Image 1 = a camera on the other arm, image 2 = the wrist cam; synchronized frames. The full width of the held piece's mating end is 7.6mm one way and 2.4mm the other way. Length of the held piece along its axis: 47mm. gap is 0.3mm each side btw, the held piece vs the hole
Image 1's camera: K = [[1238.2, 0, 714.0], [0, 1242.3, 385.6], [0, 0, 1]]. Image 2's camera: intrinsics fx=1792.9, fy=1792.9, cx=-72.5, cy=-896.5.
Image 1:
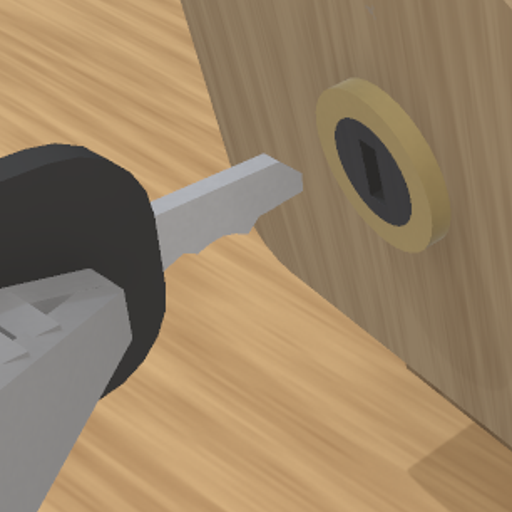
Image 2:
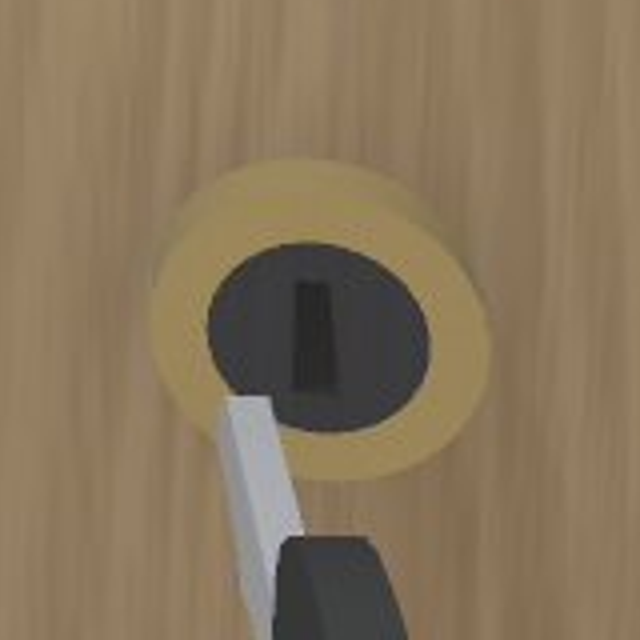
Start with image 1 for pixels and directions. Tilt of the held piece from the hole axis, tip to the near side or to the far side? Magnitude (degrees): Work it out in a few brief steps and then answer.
If it were straight, the held piece would be seen about 69° from end-on
It's seen about 56° from end-on
Its back end leans 69 - 56 = 13° to the near side, so its tip points to the far side
=> far side, 13 degrees

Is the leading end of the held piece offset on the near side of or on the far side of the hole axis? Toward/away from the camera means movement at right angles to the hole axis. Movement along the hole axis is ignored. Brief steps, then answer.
Image 1: tip at [294, 178], hole at [372, 173]
Image 2: tip at [238, 424], hole at [317, 338]
Let g be the gap along the axis, d the offset away from image 1's camera, and s the offset downward in image 1
s ≈ -3.6 mm
In image 1 it looks 7.8 mm out along the axis: 0.91 g + 0.41 d + 0.01 s = 7.8
In image 2 it looks -5.0 mm across the axis (right is positive): -0.82 d + 0.57 s = -5.0
Solving: g = 7.0 mm, d = 3.6 mm
=> far side

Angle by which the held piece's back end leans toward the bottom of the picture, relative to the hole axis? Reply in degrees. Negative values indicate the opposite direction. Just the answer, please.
-2
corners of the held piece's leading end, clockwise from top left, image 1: [286, 165], [301, 173], [303, 190], [287, 182]
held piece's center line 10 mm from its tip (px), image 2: [270, 563]
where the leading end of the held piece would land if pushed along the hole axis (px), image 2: [235, 324]
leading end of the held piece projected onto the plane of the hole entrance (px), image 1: [345, 151]

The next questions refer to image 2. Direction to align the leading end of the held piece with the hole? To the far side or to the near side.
far side

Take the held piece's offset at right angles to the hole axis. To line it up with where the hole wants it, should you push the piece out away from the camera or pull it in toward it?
Push out
